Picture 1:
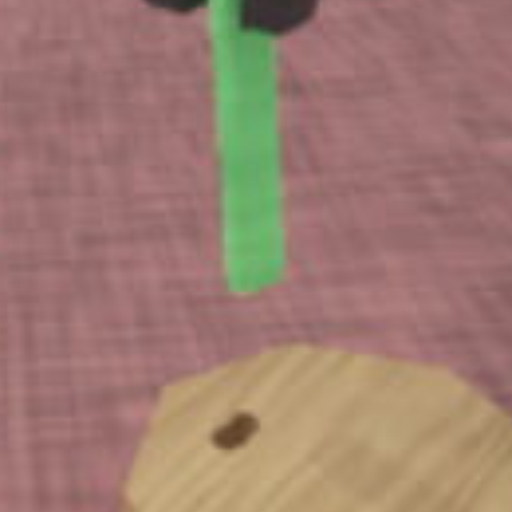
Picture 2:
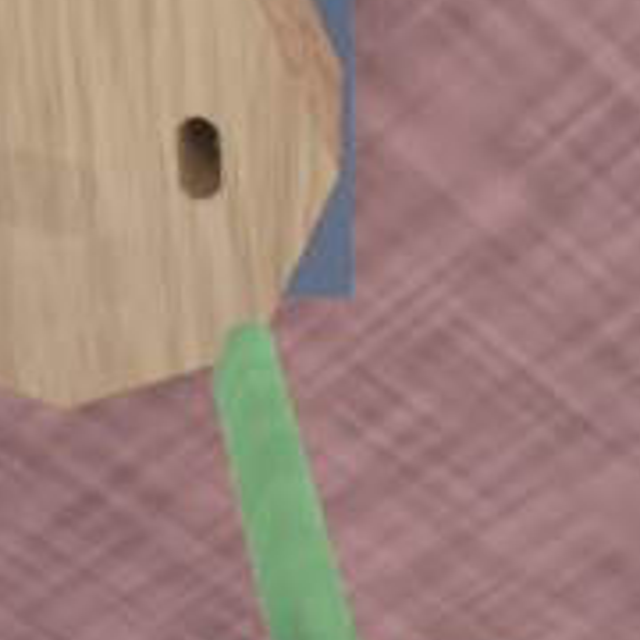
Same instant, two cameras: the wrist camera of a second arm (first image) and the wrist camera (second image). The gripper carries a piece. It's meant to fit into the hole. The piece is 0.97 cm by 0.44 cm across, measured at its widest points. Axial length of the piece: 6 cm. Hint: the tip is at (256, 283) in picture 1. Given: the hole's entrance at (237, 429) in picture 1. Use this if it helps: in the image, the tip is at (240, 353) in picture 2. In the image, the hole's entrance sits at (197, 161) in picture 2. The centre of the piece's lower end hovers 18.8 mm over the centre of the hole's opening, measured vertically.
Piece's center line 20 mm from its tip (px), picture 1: (249, 155)
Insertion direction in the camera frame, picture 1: [0.03, 0.80, 0.60]
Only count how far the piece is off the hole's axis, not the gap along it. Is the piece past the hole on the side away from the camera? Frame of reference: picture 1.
Yes
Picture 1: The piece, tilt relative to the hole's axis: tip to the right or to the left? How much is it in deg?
9 degrees right
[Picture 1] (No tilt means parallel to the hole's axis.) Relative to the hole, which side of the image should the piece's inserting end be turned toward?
Left
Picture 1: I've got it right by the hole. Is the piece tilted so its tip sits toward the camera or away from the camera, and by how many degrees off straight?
Tip toward the camera, 11°
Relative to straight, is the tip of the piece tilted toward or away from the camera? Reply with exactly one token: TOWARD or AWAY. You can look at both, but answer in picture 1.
TOWARD
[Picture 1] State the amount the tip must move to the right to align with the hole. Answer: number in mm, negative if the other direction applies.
-0.5
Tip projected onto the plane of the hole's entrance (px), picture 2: (253, 251)
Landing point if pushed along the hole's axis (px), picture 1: (246, 380)
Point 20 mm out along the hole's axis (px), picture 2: (174, 264)
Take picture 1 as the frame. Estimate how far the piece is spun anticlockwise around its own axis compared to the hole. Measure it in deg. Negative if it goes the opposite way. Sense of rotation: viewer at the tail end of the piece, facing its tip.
-17
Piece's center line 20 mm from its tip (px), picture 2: (277, 505)
